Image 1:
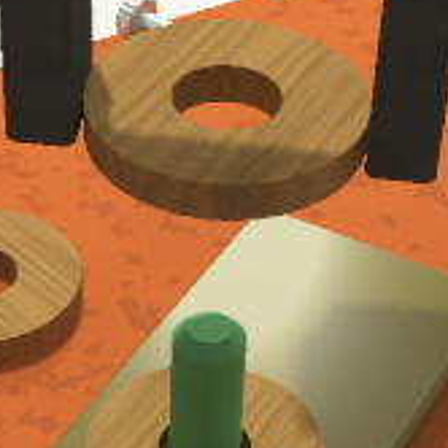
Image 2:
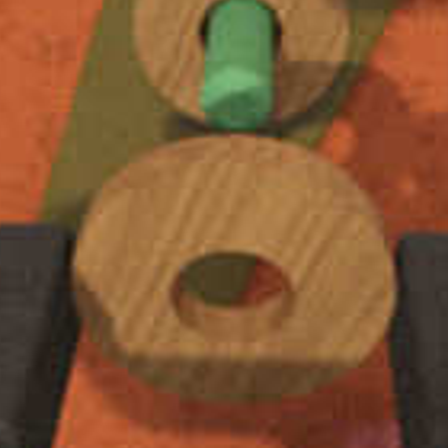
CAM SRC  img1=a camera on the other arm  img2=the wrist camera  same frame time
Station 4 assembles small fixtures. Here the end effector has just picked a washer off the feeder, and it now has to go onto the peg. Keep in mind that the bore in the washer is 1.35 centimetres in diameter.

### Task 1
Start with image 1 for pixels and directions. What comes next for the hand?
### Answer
It's lined up and straight, so push it straight on.

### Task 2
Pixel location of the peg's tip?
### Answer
(209, 326)

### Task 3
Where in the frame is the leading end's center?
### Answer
(225, 133)

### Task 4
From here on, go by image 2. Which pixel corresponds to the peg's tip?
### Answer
(235, 108)

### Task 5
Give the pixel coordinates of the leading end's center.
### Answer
(234, 265)

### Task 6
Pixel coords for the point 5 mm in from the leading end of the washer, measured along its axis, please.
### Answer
(232, 295)

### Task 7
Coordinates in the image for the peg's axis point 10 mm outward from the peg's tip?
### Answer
(232, 148)

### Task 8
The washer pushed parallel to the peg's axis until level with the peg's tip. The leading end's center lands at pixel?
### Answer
(242, 113)

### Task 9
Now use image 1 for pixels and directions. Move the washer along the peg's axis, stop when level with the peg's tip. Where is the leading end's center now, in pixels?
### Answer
(216, 331)
